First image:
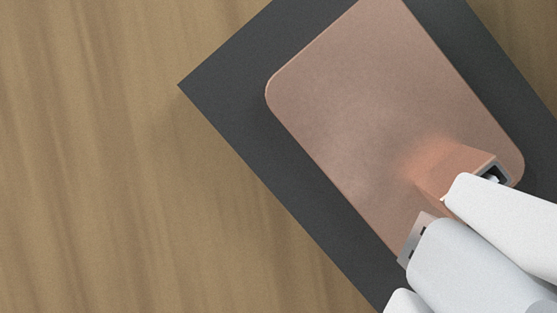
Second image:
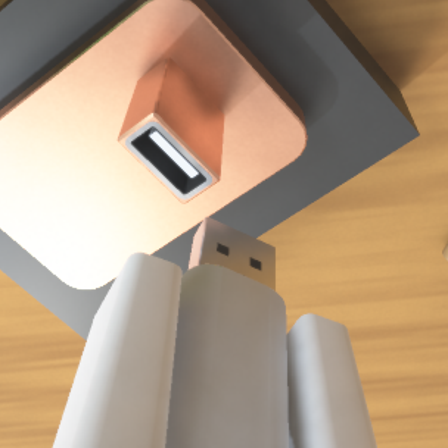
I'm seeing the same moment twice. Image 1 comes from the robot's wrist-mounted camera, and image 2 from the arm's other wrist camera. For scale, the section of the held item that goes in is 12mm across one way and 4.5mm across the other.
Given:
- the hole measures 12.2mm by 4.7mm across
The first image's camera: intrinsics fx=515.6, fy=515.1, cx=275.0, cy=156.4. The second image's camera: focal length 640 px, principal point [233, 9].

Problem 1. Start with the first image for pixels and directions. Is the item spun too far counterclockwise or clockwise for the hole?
Counterclockwise

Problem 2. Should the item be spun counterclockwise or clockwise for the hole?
Clockwise

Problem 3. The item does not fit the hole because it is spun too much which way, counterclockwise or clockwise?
counterclockwise

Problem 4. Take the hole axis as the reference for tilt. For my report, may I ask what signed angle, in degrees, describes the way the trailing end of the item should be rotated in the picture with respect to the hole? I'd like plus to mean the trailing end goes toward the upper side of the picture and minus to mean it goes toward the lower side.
-2°

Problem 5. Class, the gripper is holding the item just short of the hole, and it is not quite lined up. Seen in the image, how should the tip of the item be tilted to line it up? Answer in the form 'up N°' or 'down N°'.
up 2°

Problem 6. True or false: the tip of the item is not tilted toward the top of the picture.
True

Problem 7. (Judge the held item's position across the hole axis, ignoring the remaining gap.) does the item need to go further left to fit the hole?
no

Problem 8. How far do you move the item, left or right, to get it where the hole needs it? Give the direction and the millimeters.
13 mm right

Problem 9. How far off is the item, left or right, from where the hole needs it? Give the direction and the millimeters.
13 mm left

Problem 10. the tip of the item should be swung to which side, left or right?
right

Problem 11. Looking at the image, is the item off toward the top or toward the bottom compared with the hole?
It's off toward the bottom of the image.
